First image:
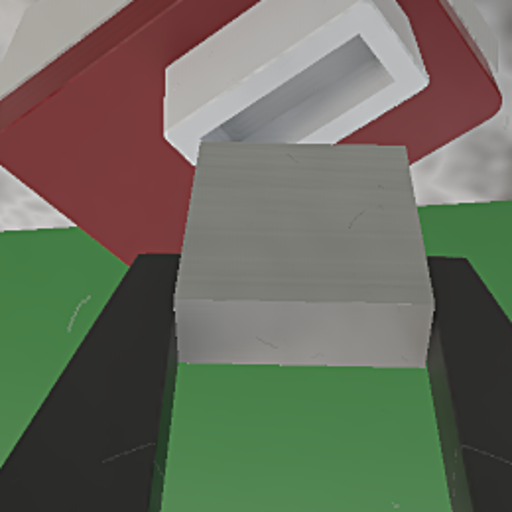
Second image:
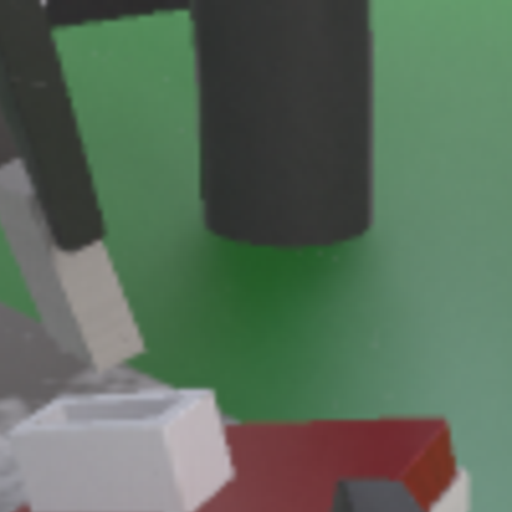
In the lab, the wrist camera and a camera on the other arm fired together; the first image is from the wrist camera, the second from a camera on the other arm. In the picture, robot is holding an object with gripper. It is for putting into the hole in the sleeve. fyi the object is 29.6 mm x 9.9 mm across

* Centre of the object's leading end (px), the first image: (301, 173)
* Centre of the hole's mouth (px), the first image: (295, 110)
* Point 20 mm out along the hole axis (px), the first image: (308, 193)
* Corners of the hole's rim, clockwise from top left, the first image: (199, 138), (358, 33), (395, 81), (239, 178)
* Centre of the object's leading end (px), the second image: (94, 342)
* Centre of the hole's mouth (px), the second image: (107, 410)
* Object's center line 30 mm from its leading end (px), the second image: (37, 203)
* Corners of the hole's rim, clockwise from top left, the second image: (32, 424), (62, 404), (185, 396), (157, 418)
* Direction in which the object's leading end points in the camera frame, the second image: [0.37, 0.82, 0.45]
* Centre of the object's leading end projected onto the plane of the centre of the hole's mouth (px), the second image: (113, 409)
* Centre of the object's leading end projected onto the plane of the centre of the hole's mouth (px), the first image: (293, 116)

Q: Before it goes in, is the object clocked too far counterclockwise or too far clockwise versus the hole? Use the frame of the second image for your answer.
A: clockwise

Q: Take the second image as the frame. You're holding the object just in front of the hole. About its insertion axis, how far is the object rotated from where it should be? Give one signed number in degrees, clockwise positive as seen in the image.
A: +36.9°

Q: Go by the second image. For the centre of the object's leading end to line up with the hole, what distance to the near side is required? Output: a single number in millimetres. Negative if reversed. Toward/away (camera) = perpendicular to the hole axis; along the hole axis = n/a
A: -0.1

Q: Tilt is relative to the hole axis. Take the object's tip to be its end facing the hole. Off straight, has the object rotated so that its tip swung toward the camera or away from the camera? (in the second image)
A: Away from the camera

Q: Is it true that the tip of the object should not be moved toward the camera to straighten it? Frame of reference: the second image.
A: No

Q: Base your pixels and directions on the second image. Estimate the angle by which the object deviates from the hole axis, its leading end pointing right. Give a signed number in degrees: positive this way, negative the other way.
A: +6.2

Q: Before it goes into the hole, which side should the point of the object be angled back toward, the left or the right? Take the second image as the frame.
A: It should be angled back toward the left.

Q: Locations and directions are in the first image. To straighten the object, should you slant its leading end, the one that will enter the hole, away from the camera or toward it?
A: toward

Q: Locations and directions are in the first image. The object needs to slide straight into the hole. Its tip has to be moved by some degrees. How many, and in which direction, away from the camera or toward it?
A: 8.7 degrees, toward the camera.
